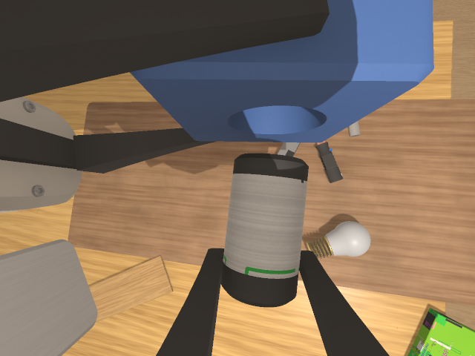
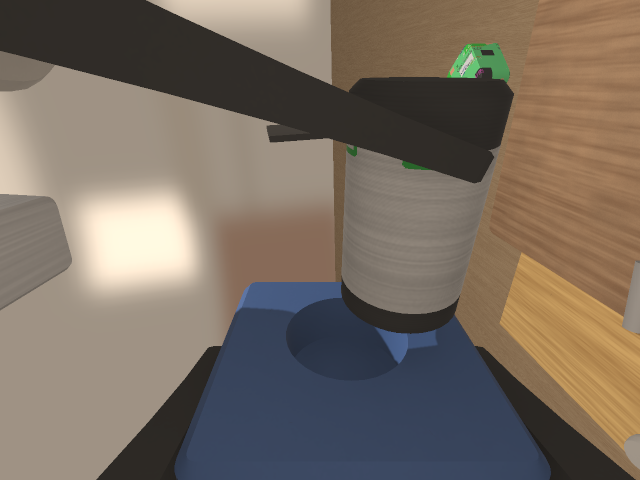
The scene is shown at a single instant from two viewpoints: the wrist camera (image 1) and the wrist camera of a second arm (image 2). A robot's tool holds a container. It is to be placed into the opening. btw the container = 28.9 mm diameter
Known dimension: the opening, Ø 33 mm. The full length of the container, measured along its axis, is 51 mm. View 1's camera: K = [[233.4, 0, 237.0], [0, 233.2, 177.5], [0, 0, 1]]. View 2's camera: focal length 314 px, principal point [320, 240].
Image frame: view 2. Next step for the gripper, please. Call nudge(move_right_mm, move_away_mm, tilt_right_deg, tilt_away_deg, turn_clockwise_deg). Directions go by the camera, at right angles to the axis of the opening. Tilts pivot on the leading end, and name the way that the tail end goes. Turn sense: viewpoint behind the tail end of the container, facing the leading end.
nudge(-12.4, -2.7, -1, 5, 0)
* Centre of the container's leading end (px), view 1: [271, 159]
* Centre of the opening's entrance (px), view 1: [275, 122]
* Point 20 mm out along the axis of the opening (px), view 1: [274, 181]
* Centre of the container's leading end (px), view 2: [395, 298]
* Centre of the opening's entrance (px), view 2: [346, 331]
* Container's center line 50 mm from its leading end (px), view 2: [427, 85]
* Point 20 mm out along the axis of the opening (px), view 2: [348, 267]
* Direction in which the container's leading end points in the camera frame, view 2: [0.00, 0.88, 0.48]
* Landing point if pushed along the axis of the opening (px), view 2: [392, 331]
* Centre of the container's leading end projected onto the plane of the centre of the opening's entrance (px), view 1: [271, 132]

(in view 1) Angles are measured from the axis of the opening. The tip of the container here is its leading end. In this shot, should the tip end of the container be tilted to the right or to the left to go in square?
It should be tilted to the left.

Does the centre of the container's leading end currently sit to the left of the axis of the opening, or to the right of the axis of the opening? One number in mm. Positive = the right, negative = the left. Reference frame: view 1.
-1.3

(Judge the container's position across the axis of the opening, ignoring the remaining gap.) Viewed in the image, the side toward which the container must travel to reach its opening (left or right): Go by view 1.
Right
